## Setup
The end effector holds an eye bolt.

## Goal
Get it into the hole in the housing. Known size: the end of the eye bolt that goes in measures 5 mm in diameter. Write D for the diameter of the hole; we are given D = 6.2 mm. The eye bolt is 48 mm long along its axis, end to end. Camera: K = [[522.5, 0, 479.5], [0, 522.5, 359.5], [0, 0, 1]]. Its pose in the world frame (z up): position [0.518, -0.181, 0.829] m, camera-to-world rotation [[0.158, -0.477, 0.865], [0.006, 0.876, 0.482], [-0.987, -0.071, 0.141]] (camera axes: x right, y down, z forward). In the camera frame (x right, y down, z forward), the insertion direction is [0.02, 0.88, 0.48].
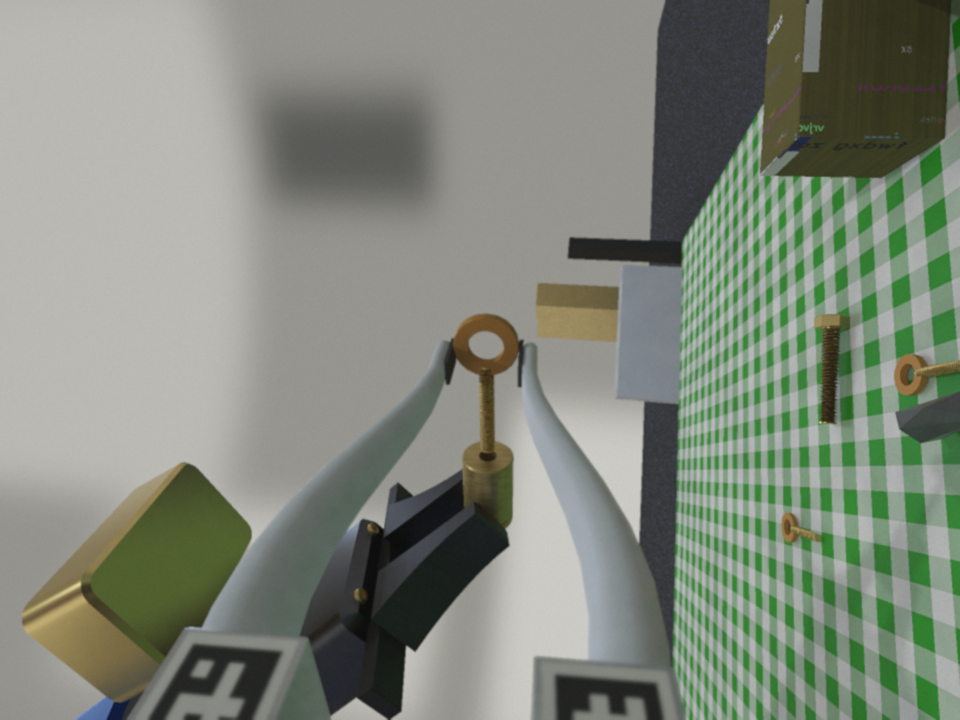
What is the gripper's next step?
It's lined up and straight, so slide it straight in.
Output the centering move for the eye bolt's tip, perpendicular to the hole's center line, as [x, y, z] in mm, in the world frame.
[0.0, 0.0, 0.0]
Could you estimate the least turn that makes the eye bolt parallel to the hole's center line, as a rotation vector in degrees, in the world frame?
[0, 0, 0]
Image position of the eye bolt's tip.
(487,448)
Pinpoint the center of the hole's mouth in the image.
(487,455)
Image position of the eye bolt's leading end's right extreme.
(495,448)
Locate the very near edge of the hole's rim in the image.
(487,461)
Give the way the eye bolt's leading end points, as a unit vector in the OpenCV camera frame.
[0.02, 0.88, 0.48]
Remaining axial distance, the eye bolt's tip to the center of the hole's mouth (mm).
3 mm
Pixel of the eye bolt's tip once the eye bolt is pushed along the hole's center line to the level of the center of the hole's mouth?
(487,455)
